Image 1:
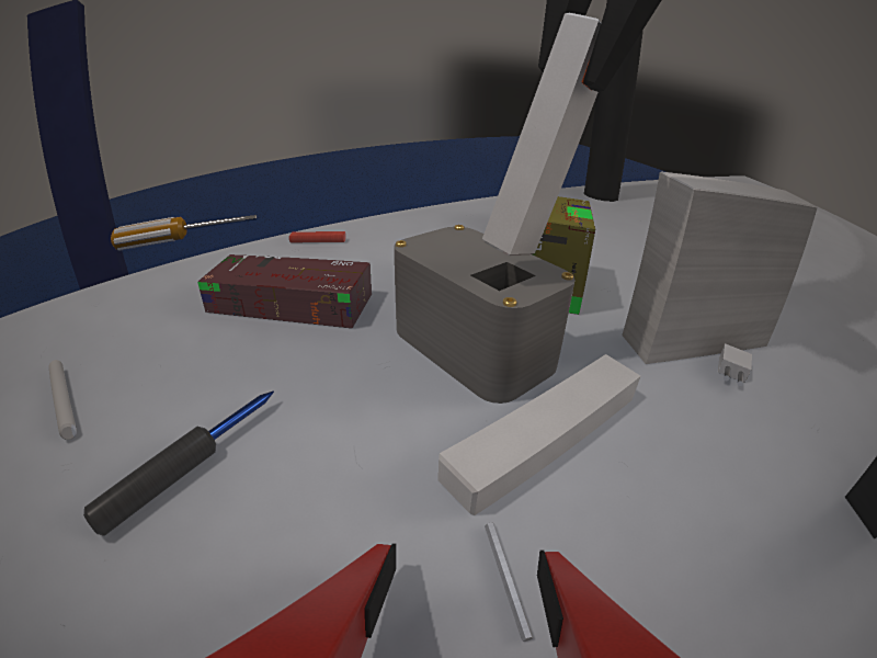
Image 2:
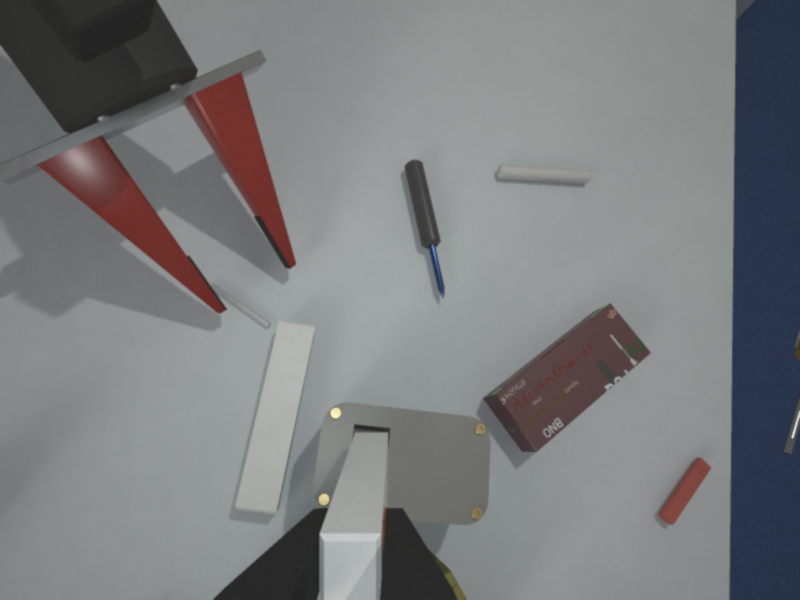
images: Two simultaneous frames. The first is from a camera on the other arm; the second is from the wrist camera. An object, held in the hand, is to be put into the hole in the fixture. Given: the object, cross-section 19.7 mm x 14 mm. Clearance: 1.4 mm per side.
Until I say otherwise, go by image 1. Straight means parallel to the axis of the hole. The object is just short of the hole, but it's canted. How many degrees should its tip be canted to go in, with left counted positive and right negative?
-15°
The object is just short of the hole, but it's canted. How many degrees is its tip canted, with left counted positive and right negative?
+15°
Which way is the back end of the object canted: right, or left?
It's canted right.
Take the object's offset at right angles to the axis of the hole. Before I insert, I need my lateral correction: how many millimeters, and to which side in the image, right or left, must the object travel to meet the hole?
0.8 mm, left
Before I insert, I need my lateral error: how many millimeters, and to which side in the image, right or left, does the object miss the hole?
0.8 mm, right
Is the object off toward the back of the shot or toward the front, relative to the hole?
Toward the back
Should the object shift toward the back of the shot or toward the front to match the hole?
Toward the front
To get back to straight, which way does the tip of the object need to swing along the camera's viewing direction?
Away from the camera
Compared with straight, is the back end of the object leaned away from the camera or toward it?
Away from the camera
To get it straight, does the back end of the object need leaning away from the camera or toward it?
Toward the camera
